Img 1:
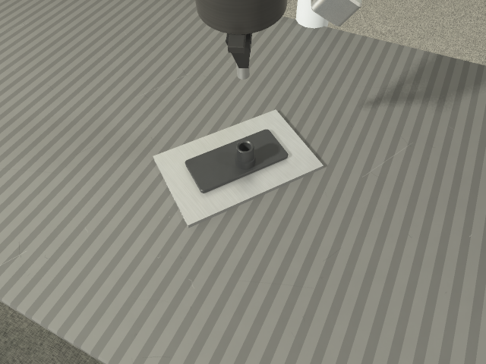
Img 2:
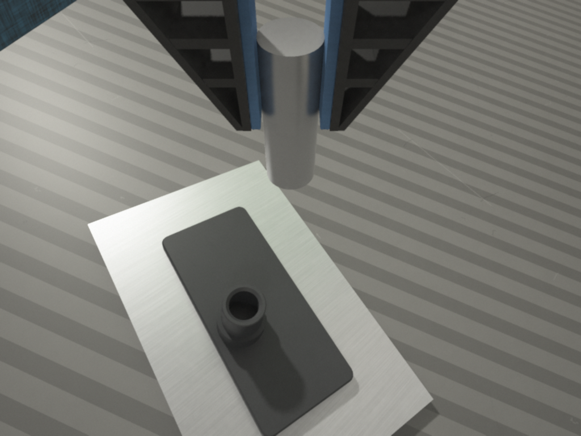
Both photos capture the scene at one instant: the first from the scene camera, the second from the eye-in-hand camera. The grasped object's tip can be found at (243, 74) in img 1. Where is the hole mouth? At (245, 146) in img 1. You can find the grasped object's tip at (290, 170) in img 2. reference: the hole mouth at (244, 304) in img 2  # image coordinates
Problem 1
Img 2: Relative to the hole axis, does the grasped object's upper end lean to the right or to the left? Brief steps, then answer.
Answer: Lower end at (290, 170)
30 mm back along its center line: (290, 60)
If it were straight, that would be at (317, 63)
The difference has a component of 27.3 px to the left
At about 5.64 px/mm, that's 27.3 / 5.64 = 4.8 mm
Its upper end leans asin(4.8 / 30) = 9° that way, so its lower end points to the right
Answer: Left
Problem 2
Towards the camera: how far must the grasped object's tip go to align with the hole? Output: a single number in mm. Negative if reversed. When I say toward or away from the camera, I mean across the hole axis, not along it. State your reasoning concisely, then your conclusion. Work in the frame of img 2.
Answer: Img 2: lower end at (290, 170), hole at (244, 304)
Img 1: lower end at (243, 74), hole at (245, 146)
Let g be the gap along the axis, d the offset away from img 2's camera, and s the offset to the right in img 2
s ≈ 5.3 mm
In img 2 it looks 32.6 mm out along the axis: 0.35 g + 0.94 d - 0.04 s = 32.6
In img 1 it looks 64.9 mm out along the axis: 0.68 g + 0.19 d + 0.71 s = 64.9
Solving: g = 89.5 mm, d = 1.6 mm
Answer: 1.6
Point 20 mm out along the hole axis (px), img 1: (244, 133)
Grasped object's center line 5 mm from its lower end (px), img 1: (243, 70)
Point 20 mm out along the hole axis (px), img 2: (247, 286)
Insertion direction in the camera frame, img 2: [-0.16, 0.54, 0.83]
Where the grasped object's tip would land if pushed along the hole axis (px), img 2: (257, 303)
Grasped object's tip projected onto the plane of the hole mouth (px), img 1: (244, 142)
